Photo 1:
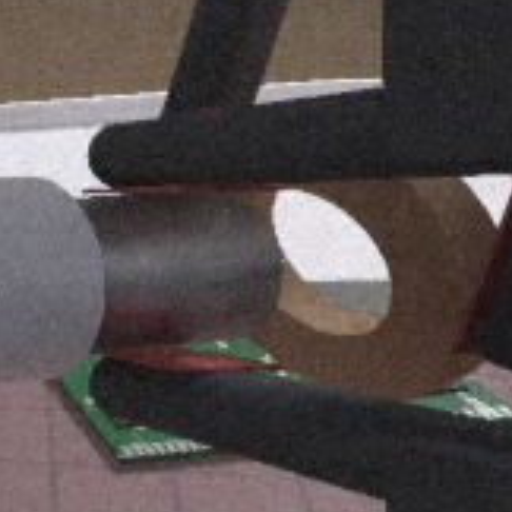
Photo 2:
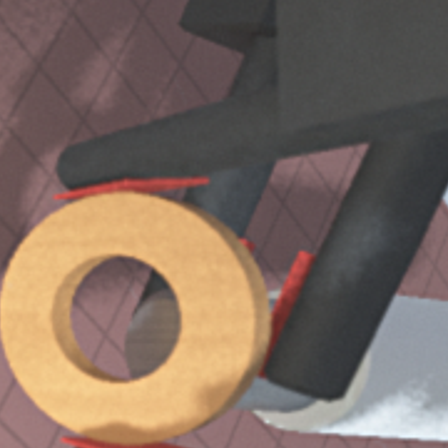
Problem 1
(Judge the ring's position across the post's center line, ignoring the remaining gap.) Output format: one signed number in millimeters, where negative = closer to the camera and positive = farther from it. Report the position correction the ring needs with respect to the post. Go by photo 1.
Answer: 4.3
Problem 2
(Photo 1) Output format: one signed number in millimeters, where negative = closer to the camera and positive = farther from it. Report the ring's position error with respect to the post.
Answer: -4.3
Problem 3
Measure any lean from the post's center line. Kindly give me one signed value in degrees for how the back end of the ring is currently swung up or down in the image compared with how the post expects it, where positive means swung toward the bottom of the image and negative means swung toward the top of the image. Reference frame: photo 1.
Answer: -22°
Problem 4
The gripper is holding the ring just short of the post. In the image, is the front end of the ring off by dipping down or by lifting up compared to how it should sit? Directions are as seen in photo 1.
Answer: down
